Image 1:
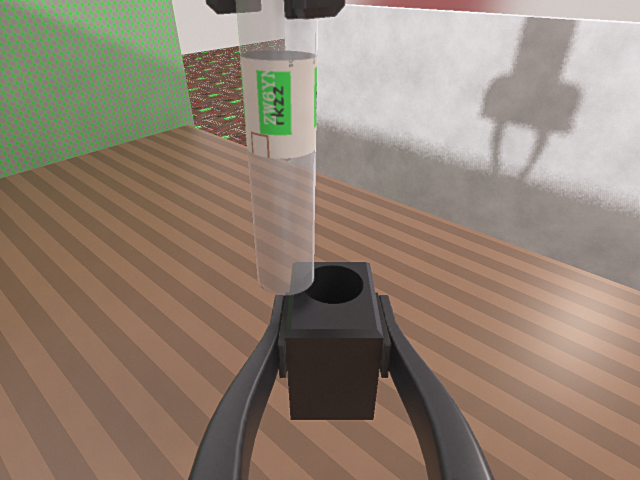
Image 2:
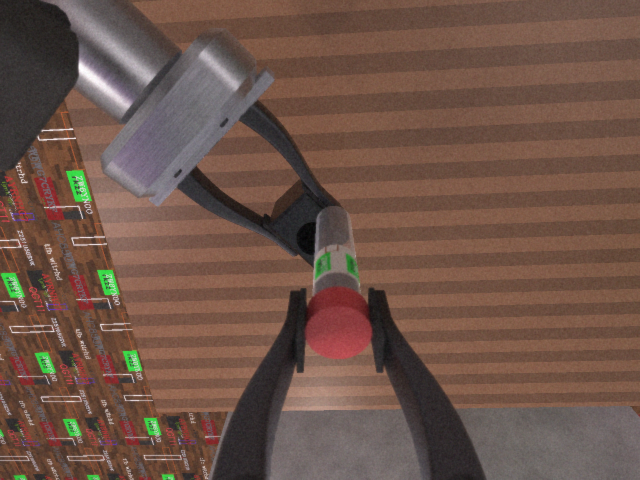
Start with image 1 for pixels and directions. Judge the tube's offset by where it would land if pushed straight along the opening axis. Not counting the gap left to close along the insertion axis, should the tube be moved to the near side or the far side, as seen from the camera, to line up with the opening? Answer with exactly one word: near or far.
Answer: far
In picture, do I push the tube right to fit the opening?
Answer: Yes
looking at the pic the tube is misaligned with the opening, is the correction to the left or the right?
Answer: to the right
